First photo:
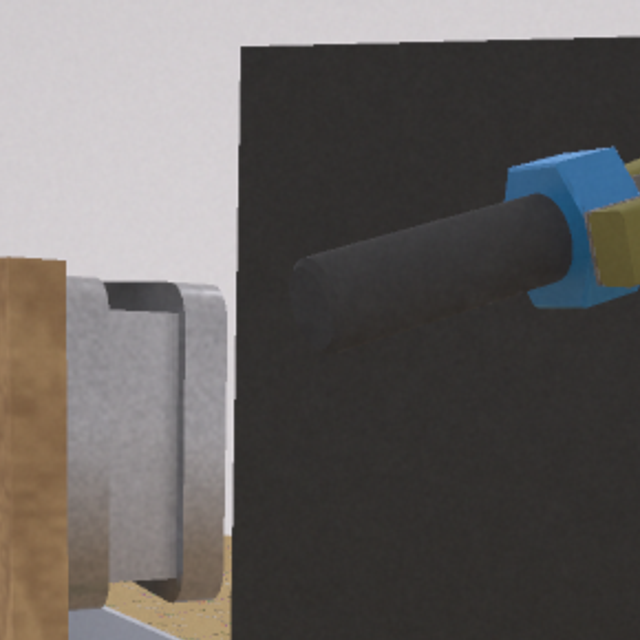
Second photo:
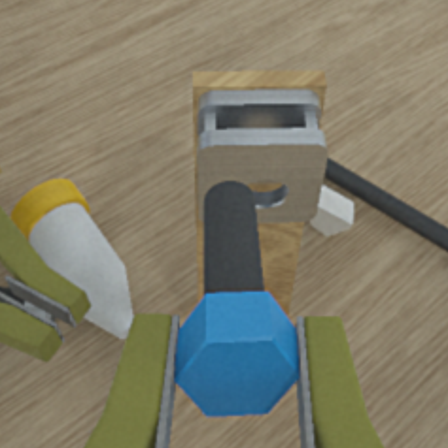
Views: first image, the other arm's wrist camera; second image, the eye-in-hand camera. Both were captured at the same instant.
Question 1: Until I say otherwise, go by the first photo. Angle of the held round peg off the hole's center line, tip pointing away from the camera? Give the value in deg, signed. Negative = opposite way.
1
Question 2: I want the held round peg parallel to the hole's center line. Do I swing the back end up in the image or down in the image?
down
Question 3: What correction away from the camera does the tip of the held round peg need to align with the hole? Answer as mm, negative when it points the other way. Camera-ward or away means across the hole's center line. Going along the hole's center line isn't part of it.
12
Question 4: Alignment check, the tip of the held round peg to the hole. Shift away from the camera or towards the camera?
away
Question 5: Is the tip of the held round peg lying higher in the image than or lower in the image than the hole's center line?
higher
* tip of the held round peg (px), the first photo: (310, 308)
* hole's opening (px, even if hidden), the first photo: (168, 463)
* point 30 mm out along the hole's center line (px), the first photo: (371, 459)
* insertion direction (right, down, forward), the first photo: [-0.83, 0.06, -0.55]
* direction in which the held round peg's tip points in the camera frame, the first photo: [-0.80, 0.35, -0.48]
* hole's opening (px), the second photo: (264, 194)
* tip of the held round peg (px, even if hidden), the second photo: (229, 198)
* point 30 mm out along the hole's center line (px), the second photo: (272, 299)
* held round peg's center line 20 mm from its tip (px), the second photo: (232, 260)
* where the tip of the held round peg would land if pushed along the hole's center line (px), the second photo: (228, 150)
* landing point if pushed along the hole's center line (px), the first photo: (201, 302)
